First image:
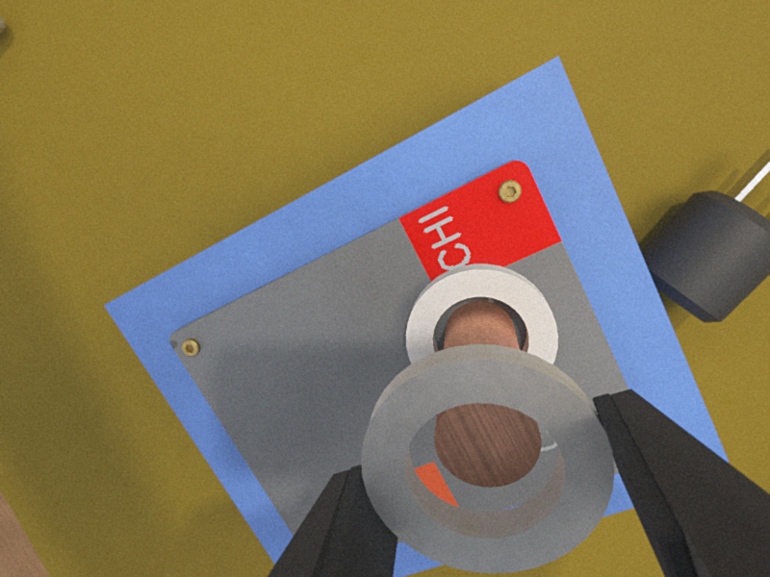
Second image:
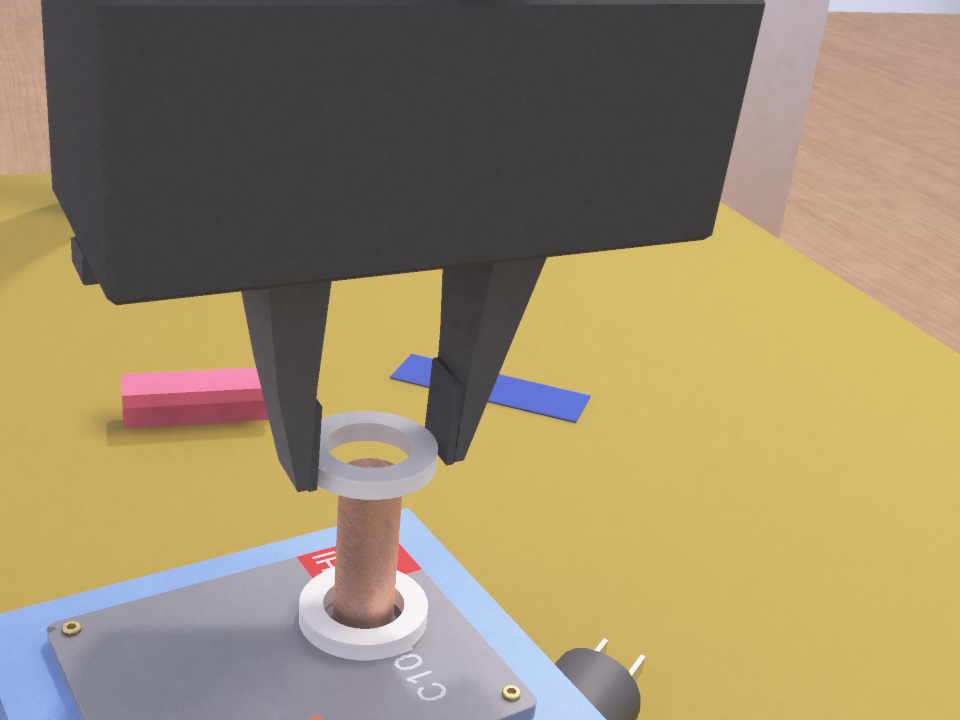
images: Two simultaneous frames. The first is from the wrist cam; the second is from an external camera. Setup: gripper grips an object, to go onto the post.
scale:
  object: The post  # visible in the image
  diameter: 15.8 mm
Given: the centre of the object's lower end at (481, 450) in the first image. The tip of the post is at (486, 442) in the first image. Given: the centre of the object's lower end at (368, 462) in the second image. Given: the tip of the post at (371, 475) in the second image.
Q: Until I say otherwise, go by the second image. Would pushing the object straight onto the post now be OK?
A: Yes. It's lined up and straight, so push it straight on.
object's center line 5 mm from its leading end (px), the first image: (483, 472)
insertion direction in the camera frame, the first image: [0.15, -0.28, 0.95]
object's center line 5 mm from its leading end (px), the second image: (369, 445)
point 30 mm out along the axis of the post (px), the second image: (378, 366)
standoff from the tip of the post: 3 mm
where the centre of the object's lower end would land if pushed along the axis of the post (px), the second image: (368, 473)
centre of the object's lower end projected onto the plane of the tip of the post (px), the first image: (481, 438)

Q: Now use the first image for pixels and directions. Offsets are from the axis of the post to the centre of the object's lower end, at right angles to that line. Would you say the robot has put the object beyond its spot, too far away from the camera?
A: No
